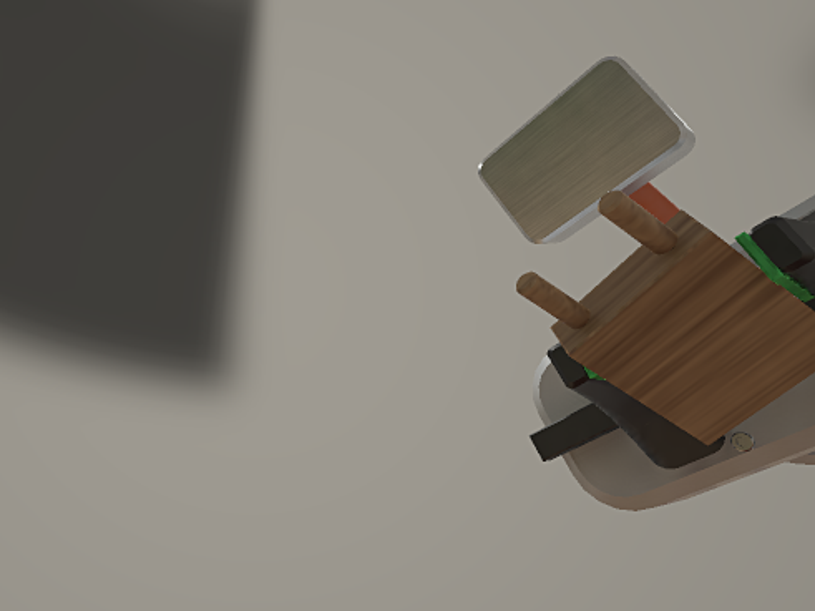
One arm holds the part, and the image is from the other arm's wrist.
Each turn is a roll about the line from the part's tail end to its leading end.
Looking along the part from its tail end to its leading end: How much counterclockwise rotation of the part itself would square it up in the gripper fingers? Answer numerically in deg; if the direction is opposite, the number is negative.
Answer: 11

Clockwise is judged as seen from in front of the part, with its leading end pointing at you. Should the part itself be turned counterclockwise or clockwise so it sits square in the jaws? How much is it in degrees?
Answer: 11 degrees clockwise

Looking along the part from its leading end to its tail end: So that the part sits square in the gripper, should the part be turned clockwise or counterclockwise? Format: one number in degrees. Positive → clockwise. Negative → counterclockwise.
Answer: 11

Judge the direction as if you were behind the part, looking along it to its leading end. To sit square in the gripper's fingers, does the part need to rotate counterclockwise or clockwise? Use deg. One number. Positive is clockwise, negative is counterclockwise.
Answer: -11
